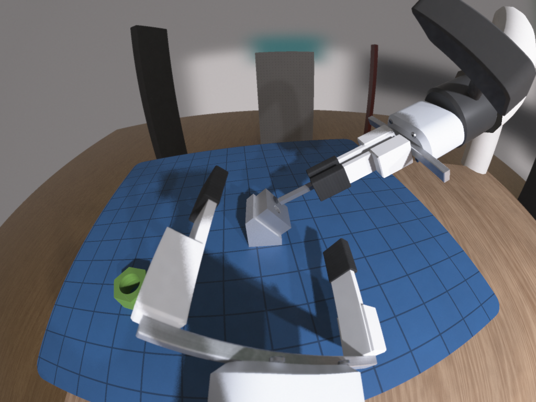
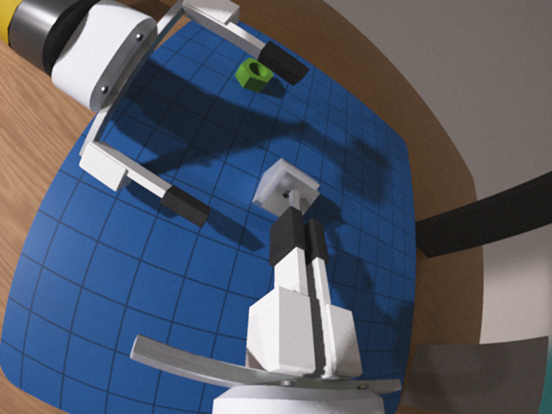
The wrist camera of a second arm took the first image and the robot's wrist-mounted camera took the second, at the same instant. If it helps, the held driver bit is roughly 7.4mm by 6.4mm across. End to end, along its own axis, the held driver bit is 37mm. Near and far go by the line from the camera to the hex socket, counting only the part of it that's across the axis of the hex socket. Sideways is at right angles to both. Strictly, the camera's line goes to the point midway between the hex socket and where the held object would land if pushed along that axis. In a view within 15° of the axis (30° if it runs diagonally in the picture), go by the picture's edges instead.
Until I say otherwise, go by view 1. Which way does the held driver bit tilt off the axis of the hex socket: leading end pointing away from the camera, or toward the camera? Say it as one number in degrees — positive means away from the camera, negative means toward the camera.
-7
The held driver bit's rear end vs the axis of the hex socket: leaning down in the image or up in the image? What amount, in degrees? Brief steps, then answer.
Leading end at [279, 201]
20 mm back along its center line: [300, 191]
If it were straight, that would be at [297, 187]
The difference has a component of 4.4 px down in the image
At about 1.22 px/mm, that's 4.4 / 1.22 = 3.6 mm
Its rear end leans asin(3.6 / 20) = 10° that way, so its leading end points up in the image
So: down, 10°
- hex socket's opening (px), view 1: [277, 209]
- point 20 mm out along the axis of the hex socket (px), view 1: [295, 195]
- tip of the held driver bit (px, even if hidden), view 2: [294, 193]
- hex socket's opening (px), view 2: [288, 194]
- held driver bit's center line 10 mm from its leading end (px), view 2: [295, 202]
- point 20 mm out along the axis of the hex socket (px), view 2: [293, 207]
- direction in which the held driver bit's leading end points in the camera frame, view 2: [0.00, -0.60, 0.80]
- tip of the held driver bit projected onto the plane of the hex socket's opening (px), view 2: [292, 189]
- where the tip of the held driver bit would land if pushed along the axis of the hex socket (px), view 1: [273, 206]
